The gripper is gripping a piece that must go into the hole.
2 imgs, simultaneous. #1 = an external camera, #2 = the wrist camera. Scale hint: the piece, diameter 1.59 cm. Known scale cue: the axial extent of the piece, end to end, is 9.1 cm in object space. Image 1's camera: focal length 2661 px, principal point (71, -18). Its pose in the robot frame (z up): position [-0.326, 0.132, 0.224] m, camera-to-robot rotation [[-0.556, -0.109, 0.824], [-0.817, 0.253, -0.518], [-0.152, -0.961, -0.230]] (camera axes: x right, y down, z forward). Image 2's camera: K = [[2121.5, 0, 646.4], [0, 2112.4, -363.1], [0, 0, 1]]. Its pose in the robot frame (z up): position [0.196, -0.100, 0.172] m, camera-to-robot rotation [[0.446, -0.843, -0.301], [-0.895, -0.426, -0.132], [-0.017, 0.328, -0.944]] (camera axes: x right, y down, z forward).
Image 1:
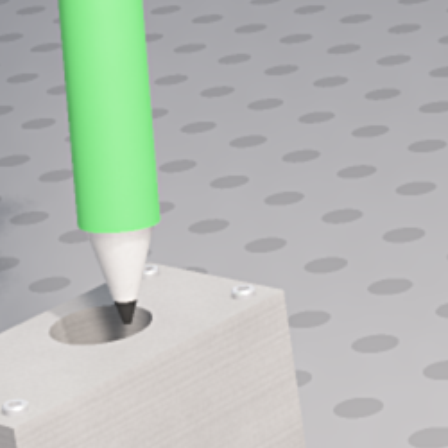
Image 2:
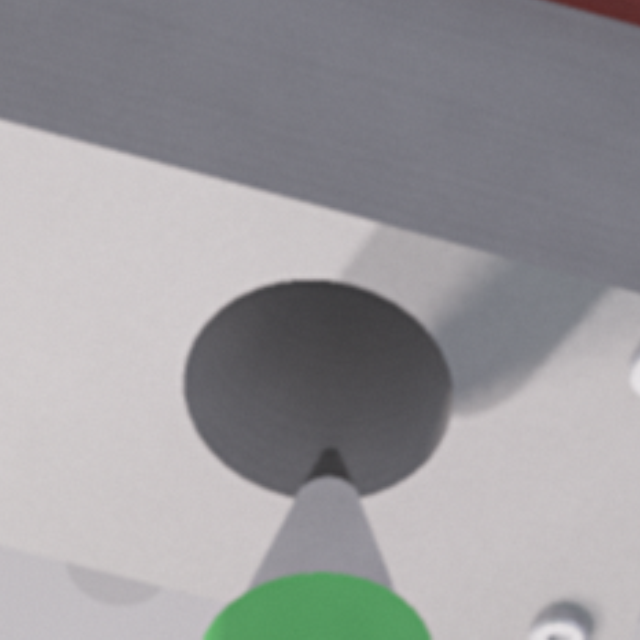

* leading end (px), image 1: (127, 323)
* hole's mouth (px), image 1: (100, 324)
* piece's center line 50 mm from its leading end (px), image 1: (105, 69)
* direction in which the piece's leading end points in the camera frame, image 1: [0.09, 0.99, 0.15]
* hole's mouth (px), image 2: (318, 392)
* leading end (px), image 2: (330, 455)
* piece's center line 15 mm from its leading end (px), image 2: (320, 607)
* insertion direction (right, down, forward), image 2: [0.02, -0.33, 0.94]
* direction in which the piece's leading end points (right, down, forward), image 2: [-0.09, -0.34, 0.94]
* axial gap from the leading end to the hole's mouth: 0.2 mm
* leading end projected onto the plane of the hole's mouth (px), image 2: (331, 453)
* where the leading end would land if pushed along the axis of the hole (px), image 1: (127, 324)

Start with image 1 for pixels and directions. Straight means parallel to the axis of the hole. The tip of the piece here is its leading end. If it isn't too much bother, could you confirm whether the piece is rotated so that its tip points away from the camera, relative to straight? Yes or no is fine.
No

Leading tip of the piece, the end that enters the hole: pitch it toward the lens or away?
Away

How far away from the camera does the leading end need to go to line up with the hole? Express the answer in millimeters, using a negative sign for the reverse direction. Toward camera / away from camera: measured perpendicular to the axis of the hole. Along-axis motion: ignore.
2.4

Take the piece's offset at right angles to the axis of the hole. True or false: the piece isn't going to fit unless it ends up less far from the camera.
False

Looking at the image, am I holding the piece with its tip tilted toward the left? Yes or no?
Yes

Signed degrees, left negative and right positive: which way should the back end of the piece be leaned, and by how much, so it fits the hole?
-4°
